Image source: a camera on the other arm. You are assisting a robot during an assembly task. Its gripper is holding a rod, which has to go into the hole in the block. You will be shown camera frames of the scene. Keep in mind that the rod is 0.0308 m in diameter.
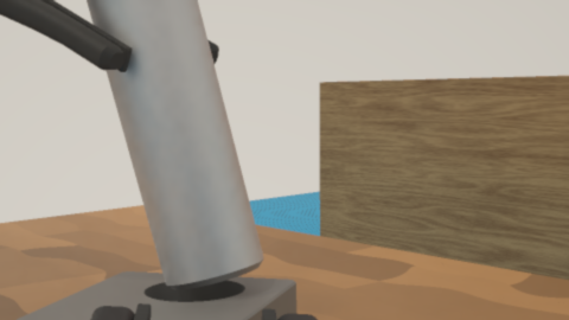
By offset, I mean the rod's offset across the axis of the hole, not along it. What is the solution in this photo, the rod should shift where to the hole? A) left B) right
A
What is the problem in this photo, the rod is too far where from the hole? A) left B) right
B
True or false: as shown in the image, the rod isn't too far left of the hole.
True
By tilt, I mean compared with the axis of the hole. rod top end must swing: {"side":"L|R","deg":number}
{"side":"R","deg":13}
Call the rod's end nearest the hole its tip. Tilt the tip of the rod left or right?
Left
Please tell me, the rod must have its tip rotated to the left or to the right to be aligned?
To the left.
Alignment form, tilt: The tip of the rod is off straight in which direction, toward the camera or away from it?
The tip is off straight by 6° toward the camera.
